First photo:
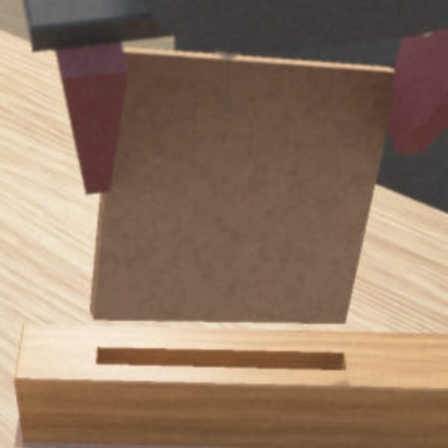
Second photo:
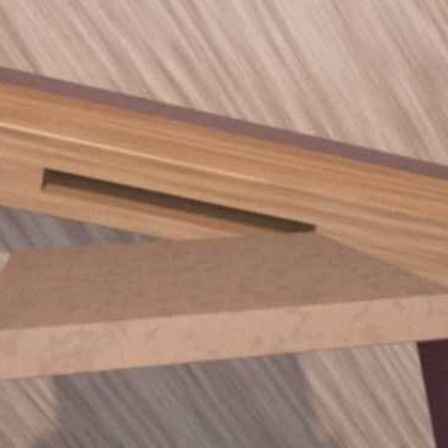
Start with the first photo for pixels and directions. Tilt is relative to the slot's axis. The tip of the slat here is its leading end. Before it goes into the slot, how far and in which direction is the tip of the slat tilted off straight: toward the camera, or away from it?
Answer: 23° toward the camera
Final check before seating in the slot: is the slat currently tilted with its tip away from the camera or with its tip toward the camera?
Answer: It is tilted with its tip 23° toward the camera.
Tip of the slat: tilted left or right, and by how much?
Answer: Left by 4°
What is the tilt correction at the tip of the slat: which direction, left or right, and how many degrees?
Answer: Right, 4°
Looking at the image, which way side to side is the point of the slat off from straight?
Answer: Left
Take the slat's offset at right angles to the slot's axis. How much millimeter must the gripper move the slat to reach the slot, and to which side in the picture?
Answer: 0.9 mm to the right
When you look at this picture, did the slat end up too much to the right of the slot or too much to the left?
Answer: left
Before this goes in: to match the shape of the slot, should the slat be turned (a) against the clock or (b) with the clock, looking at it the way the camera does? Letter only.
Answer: b
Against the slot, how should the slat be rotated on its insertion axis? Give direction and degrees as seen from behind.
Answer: Clockwise 13°
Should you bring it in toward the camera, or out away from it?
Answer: Out away from it
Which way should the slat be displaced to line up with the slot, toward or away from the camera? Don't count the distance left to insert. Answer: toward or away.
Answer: away
